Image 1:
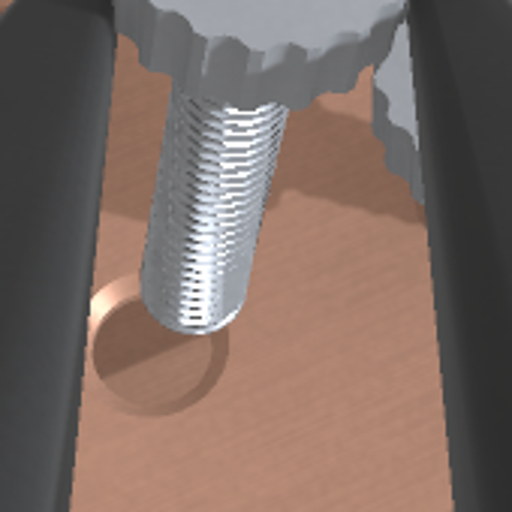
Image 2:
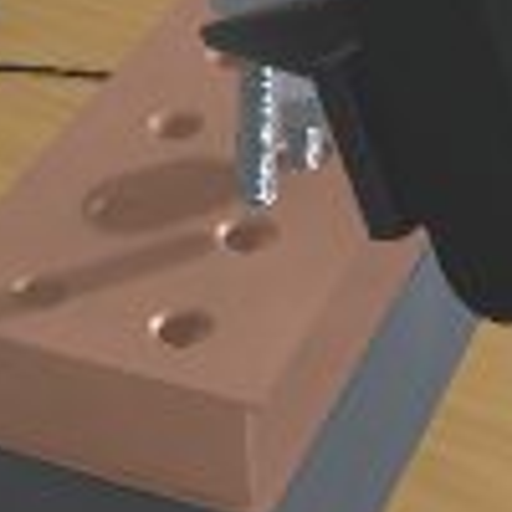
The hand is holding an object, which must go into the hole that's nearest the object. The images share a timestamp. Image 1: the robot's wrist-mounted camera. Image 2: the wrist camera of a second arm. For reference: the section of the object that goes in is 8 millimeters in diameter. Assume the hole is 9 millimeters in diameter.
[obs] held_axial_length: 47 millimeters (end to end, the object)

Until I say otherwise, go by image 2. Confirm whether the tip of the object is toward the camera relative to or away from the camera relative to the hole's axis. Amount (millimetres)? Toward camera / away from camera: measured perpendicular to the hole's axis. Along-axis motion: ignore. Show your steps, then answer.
Image 2: bottom at (254, 196), hole at (246, 234)
Image 1: bottom at (191, 287), hole at (151, 342)
Let g be the gap along the axis, d the offset away from image 2's camera, and s the offset to the right in image 2
s ≈ 1.8 mm
In image 2 it looks 7.0 mm out along the axis: 0.79 g + 0.61 d = 7.0
In image 1 it looks 3.2 mm across the axis (right is positive): 0.7 d + 0.71 s = 3.2
Solving: g = 6.7 mm, d = 2.7 mm
Final answer: Away, 2.7 mm
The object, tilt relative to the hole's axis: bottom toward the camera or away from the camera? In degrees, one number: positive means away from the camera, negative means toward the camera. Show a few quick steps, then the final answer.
If it were straight, the object would be seen about 53° from end-on
It's seen about 58° from end-on
Its top leans 58 - 53 = 5° away from the camera, so its bottom points toward the camera
Final answer: -5
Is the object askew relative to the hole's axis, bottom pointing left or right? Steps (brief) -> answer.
Bottom at (254, 196)
30 mm back along its center line: (261, 55)
If it were straight, that would be at (246, 61)
The difference has a component of 15.6 px right
At about 5.59 px/mm, that's 15.6 / 5.59 = 2.8 mm
Its top leans asin(2.8 / 30) = 5° that way, so its bottom points left
Final answer: Left
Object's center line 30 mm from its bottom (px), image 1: (236, 64)
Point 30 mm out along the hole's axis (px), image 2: (238, 102)
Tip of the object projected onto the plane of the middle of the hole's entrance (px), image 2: (256, 224)
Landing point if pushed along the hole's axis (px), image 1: (193, 331)
